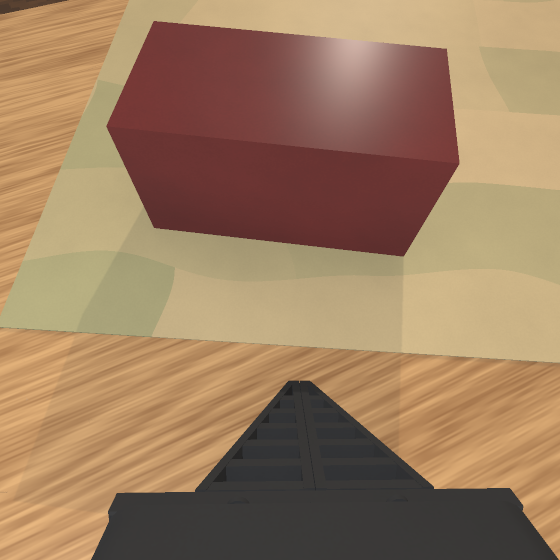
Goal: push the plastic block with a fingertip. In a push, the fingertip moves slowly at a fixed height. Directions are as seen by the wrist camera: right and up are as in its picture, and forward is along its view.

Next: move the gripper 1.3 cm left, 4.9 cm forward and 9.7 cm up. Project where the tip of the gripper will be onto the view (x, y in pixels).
[266, 168]

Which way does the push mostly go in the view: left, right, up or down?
up

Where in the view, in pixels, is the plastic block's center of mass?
[286, 146]

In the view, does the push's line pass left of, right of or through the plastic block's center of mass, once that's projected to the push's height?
Left of it

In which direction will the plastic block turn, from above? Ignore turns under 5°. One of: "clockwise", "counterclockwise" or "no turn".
clockwise
